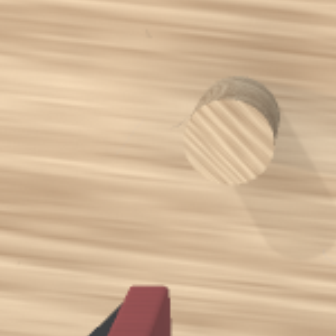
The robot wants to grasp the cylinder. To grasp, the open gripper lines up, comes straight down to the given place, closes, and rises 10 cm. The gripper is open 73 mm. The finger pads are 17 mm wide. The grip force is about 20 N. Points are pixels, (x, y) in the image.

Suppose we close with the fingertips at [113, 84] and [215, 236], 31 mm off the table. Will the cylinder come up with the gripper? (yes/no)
no
